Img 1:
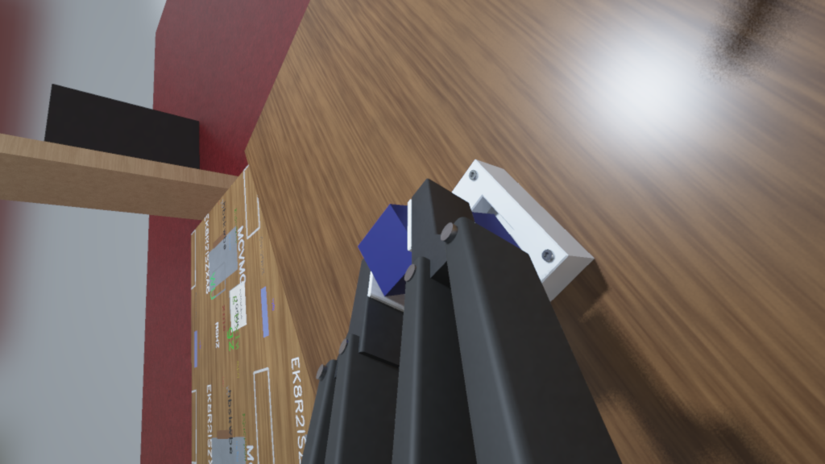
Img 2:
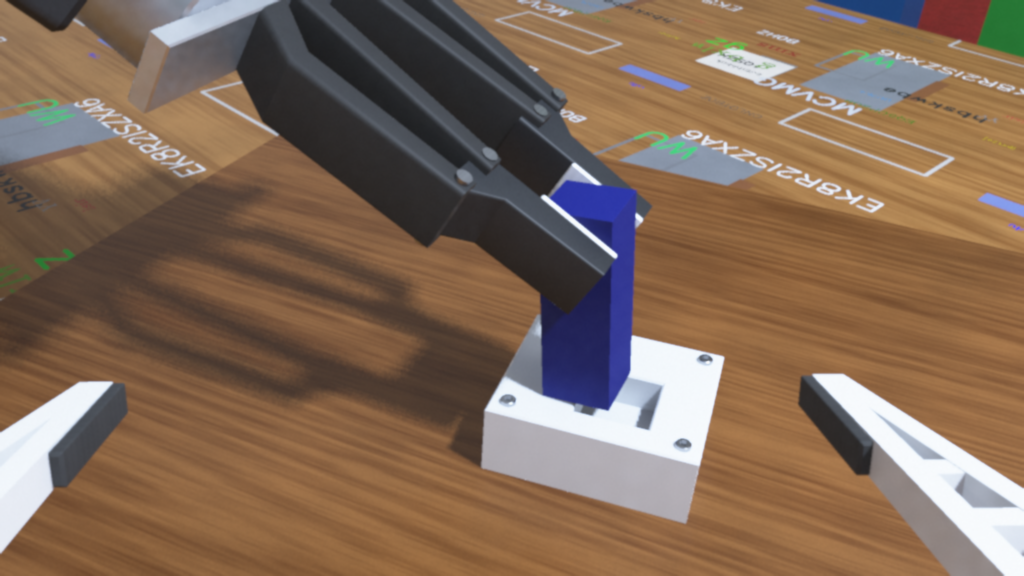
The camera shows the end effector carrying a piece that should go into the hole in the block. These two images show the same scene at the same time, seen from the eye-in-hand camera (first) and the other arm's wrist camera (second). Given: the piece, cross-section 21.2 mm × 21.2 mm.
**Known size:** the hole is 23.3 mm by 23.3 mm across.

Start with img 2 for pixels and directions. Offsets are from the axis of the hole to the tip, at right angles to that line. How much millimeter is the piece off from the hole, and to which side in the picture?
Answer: 10.1 mm to the left
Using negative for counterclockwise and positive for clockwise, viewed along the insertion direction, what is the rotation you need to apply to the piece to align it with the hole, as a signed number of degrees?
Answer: -6°
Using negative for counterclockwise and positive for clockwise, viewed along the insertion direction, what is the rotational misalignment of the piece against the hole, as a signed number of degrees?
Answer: +6°
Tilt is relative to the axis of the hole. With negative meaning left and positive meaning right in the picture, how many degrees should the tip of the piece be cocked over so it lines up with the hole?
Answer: -6°
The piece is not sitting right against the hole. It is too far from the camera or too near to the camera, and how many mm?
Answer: Too far from the camera, by 2.1 mm.
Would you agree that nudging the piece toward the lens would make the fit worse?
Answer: No
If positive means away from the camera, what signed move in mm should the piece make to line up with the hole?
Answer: -2.1 mm
